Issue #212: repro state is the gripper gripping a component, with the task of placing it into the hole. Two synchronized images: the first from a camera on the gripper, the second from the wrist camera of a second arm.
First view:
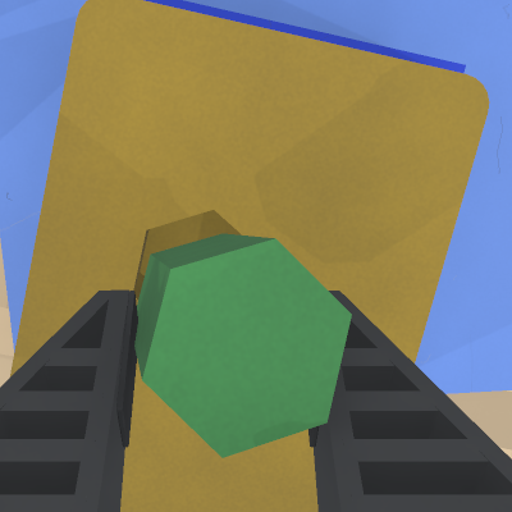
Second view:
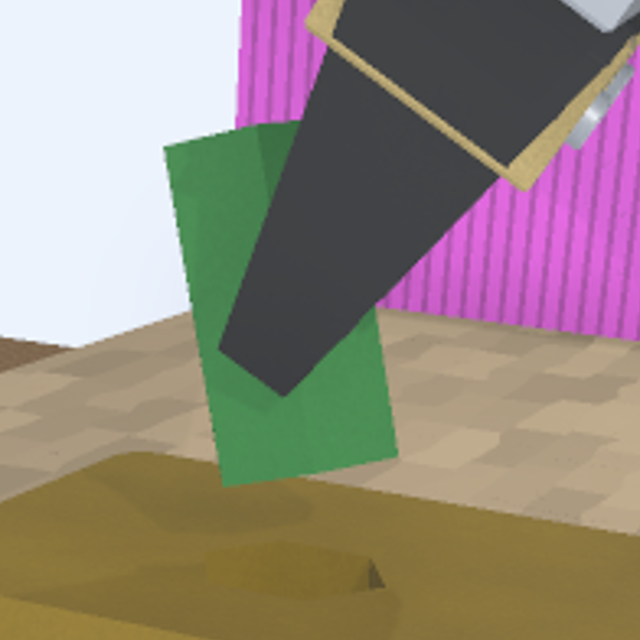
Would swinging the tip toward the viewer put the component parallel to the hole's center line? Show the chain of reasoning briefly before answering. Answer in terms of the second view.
If it were straight, the component would be seen about 76° from end-on
It's seen about 87° from end-on
Its back end leans 87 - 76 = 11° away from the viewer, so its tip points toward the viewer
Answer: no

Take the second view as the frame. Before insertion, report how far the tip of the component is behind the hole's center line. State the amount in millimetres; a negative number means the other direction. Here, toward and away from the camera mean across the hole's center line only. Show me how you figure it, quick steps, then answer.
The second view: tip at (308, 469), hole at (292, 569)
The first view: tip at (204, 306), hole at (198, 275)
Let g be the gap along the axis, d the offset away from the second view's camera, and s the offset to the right in the second view
s ≈ 1.2 mm
In the second view it looks 12.5 mm out along the axis: 0.96 g + 0.29 d = 12.5
In the first view it looks 1.4 mm across the axis (right is positive): 0.97 d + 0.25 s = 1.4
Solving: g = 12.7 mm, d = 1.1 mm
Answer: 1.1

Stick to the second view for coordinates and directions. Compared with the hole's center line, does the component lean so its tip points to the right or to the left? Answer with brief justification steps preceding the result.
Tip at (308, 469)
30 mm back along its center line: (267, 224)
If it were straight, that would be at (325, 223)
The difference has a component of 58.0 px to the left
At about 8.35 px/mm, that's 58.0 / 8.35 = 6.9 mm
Its back end leans asin(6.9 / 30) = 13° that way, so its tip points to the right
Answer: right

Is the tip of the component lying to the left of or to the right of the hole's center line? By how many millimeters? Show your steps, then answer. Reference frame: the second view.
Tip at (308, 469), hole at (292, 569)
Gap along the axis ≈ 12.7 mm
Pushed straight in, it lands at (301, 567)
Its miss has a component of 9.2 px to the right
Scale that way ≈ 7.92 px/mm
Offset = 9.2 / 7.92 = 1.2 mm
Answer: right, 1.2 mm
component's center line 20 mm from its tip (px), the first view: (222, 322)
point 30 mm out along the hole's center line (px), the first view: (192, 345)
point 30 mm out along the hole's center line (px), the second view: (308, 331)
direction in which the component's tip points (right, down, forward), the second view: [0.17, 0.97, 0.20]
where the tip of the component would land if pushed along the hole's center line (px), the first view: (205, 280)

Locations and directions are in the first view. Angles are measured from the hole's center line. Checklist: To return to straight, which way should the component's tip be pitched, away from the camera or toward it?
The tip should be pitched 16° toward the camera.

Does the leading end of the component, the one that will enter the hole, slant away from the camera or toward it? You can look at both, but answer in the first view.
away
